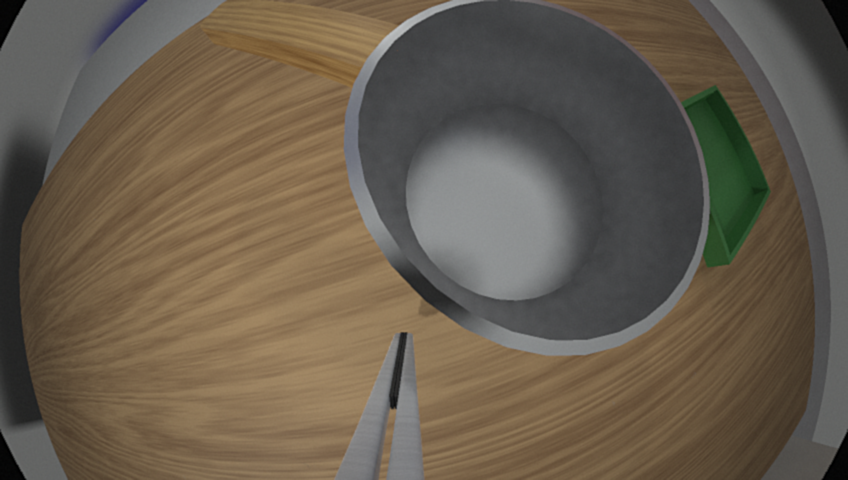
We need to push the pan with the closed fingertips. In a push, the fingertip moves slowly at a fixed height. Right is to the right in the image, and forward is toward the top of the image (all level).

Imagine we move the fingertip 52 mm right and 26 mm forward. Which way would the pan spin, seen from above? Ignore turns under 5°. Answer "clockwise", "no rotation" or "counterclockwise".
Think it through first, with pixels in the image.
The push goes from (404, 338) to (534, 269).
In the image, it goes mostly right.
The center of mass is at (509, 162). Projected to the push's height, it's at (500, 176).
The push's line passes below the center of mass.
Pushing right, below the center of mass, turns it counterclockwise.
Answer: counterclockwise
